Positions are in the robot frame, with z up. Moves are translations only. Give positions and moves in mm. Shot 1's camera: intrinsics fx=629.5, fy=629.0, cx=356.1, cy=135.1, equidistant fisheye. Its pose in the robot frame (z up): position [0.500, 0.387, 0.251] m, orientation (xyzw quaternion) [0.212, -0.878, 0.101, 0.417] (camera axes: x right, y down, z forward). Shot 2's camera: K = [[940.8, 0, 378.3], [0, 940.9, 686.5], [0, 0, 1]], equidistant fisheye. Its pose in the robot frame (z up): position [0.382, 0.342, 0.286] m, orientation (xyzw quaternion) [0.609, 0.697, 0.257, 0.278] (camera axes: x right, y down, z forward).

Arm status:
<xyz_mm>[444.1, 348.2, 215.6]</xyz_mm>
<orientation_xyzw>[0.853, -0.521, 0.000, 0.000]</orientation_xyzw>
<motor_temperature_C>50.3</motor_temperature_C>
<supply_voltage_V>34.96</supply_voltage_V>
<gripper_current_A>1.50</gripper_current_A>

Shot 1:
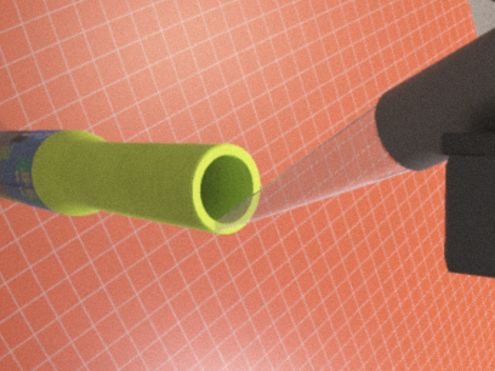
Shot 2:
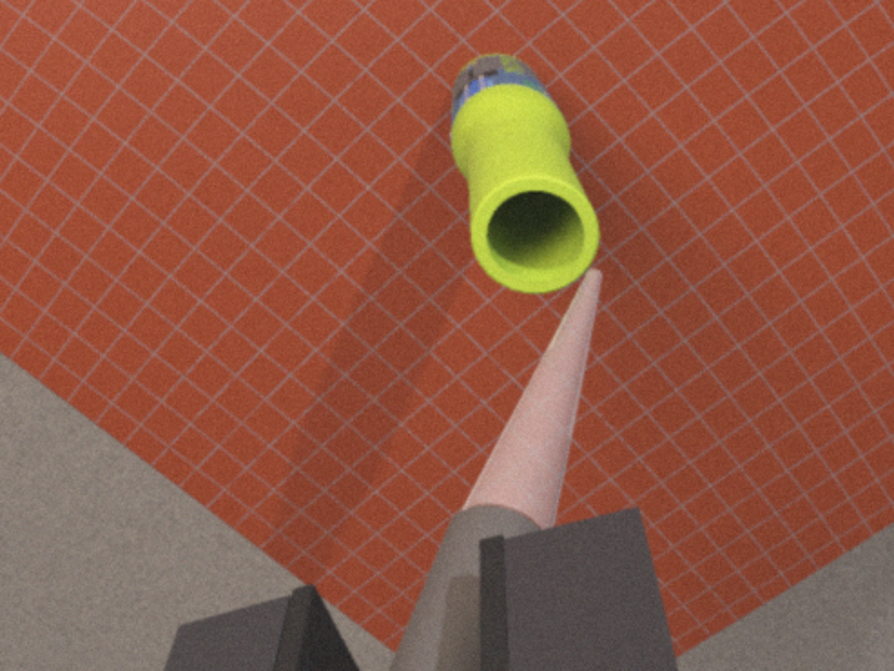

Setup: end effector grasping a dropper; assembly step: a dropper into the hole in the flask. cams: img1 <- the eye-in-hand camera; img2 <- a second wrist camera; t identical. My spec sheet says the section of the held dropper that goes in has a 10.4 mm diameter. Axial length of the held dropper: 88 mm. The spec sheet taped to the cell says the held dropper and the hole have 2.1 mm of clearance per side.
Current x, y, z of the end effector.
[444.1, 348.2, 215.6]
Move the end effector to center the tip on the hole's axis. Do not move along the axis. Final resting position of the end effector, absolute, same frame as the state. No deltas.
[441.3, 339.3, 215.6]
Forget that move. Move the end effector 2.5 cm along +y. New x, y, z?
[444.1, 373.2, 215.6]
